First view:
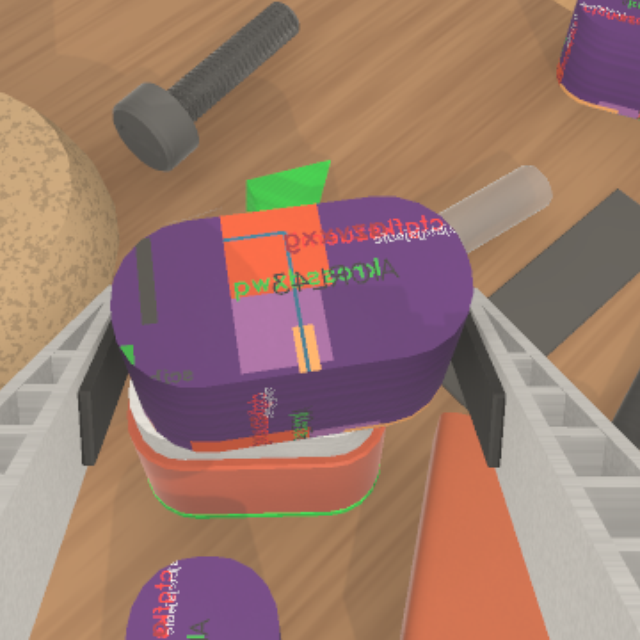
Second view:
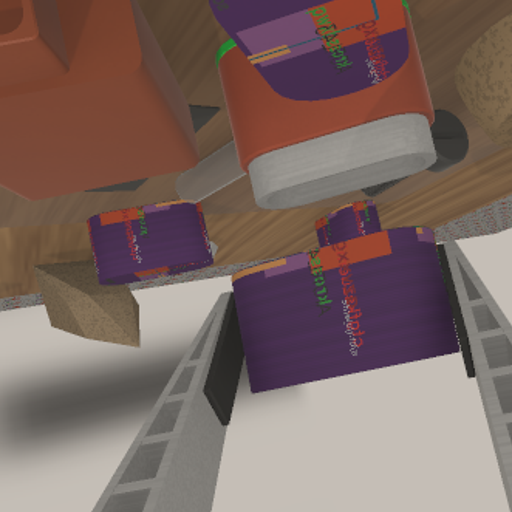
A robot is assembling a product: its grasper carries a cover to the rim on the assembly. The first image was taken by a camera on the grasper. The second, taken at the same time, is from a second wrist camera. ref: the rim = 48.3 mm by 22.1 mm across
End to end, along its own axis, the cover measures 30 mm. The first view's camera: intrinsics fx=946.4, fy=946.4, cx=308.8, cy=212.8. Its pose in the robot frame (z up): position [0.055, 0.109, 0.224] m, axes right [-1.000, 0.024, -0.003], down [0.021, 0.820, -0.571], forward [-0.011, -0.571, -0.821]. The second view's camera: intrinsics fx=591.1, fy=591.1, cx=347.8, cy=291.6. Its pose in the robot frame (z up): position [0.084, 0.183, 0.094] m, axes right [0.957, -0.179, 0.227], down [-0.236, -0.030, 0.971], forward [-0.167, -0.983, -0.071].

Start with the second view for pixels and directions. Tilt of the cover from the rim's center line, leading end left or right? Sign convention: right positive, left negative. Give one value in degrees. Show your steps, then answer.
Leading end at (330, 256)
20 mm back along its center line: (346, 333)
If it were straight, that would be at (348, 333)
The difference has a component of 2.3 px left
At about 4.01 px/mm, that's 2.3 / 4.01 = 0.6 mm
Its back end leans asin(0.6 / 20) = 2° that way, so its leading end points right
Final answer: 2

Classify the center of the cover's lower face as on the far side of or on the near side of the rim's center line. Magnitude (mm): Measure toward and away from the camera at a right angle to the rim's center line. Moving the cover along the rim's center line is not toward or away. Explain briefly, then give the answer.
The second view: leading end at (330, 256), rim at (345, 182)
The first view: leading end at (292, 364), rim at (255, 384)
Let g be the gap along the axis, d the offset away from the second view's camera, and s the offset to the right in the second view
s ≈ -8.1 mm
In the second view it looks 16.8 mm out along the axis: 0.97 g + 0.25 d + 0.01 s = 16.8
In the first view it looks 2.6 mm out along the axis: 0.42 g + 0.87 d + 0.25 s = 2.6
Solving: g = 18.3 mm, d = -3.5 mm
Final answer: 3.5 mm to the near side

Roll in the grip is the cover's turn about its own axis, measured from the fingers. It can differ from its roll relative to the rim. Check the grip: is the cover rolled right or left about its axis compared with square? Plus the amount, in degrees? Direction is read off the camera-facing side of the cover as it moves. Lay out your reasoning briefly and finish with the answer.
Across its leading end, its midline runs from (239, 280) to (432, 228)
Square in the fingers, that would run from (232, 279) to (434, 232)
So it's rolled about 9° left
Final answer: 9° left

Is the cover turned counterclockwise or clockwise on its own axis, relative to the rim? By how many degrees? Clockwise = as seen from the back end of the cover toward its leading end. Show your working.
Across its leading end, its midline runs from (239, 280) to (432, 228)
Matched to the rim, that would run from (233, 279) to (434, 231)
So it's rolled about 8° counterclockwise
Final answer: 8° counterclockwise

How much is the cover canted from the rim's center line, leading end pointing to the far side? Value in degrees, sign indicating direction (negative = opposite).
3
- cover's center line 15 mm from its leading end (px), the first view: (293, 328)
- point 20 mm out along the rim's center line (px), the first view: (249, 335)
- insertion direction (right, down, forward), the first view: [0.00, 0.57, 0.82]
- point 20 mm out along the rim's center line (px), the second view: (363, 256)
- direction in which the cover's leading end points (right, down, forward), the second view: [-0.20, -0.97, 0.13]
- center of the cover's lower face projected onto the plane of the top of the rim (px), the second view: (314, 186)
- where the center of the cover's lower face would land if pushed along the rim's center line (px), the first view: (294, 406)
